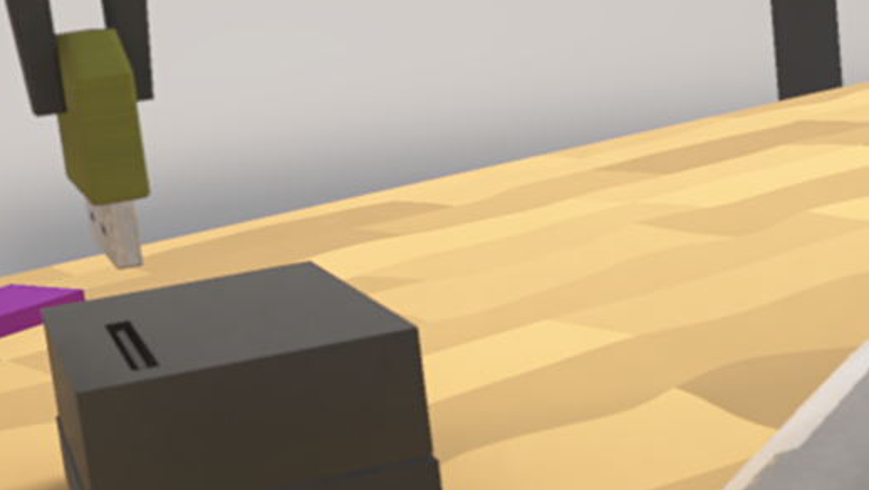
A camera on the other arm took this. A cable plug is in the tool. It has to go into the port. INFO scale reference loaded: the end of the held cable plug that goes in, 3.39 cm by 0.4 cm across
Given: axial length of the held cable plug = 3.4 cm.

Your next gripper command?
It's lined up and straight, so push it straight in.

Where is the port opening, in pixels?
x=130, y=344

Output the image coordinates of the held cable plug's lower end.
x=115, y=250

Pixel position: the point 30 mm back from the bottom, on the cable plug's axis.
x=85, y=56

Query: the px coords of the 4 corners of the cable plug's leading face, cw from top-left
x=90, y=237, x=114, y=233, x=144, y=265, x=116, y=270

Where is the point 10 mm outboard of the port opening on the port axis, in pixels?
x=120, y=281

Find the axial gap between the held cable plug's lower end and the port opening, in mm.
14.9 mm

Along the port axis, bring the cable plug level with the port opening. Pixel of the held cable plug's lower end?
x=129, y=344

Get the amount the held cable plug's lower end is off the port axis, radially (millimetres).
0.1 mm
